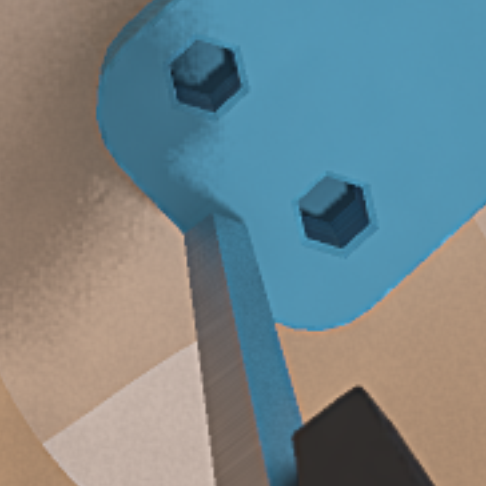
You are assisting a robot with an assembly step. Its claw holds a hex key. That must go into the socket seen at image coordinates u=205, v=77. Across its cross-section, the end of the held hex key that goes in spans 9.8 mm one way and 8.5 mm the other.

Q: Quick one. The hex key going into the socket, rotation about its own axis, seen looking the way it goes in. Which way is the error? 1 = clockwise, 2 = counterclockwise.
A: 1

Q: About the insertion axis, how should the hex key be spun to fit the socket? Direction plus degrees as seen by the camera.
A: CCW 4°

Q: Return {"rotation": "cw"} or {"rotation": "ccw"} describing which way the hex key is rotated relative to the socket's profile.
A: {"rotation": "cw"}

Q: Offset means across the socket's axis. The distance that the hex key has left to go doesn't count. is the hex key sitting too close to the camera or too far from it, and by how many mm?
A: too far from the camera, 22.3 mm

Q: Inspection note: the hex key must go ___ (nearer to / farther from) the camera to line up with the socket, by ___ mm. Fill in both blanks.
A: Nearer to, 22.3 mm
